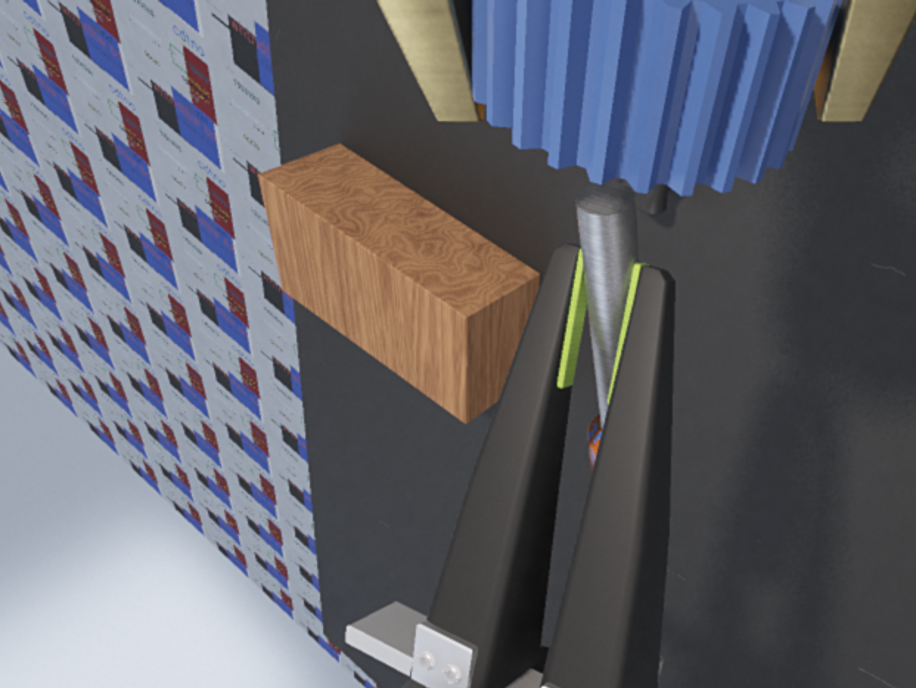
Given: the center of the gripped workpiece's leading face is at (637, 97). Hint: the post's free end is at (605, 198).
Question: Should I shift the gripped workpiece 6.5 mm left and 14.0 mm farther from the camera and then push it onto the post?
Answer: No. Swing the gripped workpiece's back end 12 degrees left, pivoting on its leading end. Then make that move, and guide it straight on.
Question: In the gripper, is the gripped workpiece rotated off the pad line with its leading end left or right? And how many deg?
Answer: 10 degrees left
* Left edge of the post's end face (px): (575, 200)
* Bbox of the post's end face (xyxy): [575, 181, 635, 215]
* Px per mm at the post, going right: 5.2
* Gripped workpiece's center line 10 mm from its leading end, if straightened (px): (634, 26)
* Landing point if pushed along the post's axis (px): (643, 239)
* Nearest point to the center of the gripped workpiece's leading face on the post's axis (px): (594, 58)
